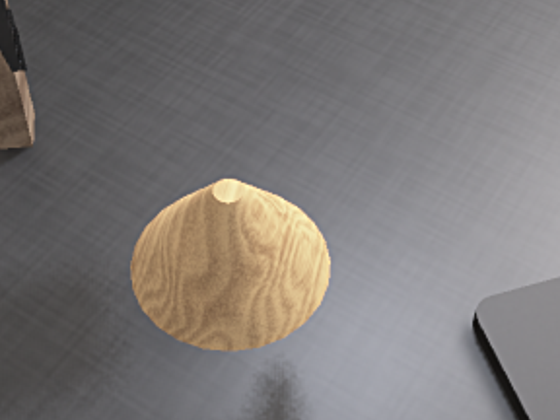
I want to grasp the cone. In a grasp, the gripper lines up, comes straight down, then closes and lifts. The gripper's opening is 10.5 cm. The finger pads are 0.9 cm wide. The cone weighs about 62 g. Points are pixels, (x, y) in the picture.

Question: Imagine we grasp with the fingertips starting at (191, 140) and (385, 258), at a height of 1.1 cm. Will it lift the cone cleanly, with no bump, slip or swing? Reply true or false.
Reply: false
